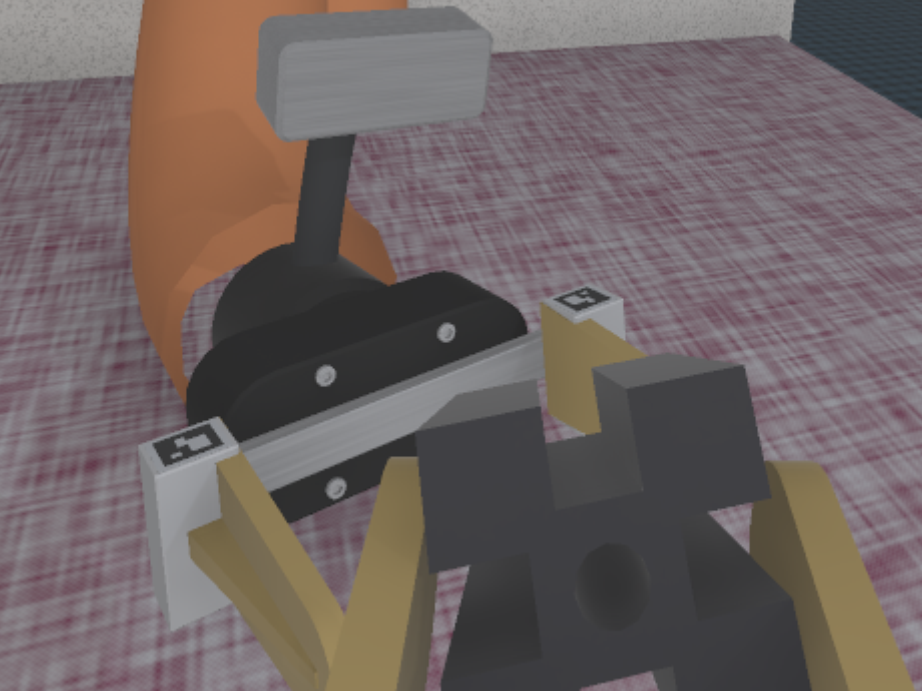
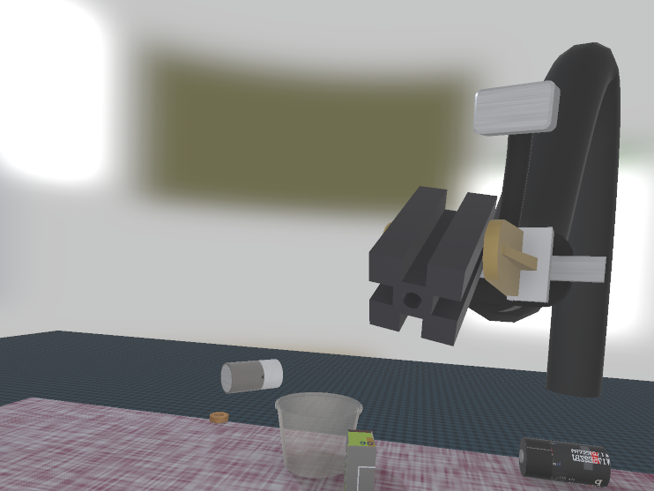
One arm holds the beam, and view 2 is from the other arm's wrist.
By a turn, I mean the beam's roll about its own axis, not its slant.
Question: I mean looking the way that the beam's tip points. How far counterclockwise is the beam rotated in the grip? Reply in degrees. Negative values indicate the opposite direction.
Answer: 11
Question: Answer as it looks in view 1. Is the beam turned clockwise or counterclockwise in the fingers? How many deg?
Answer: Counterclockwise, 11°
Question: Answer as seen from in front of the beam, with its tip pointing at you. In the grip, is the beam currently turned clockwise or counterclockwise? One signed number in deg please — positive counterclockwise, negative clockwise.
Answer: -11
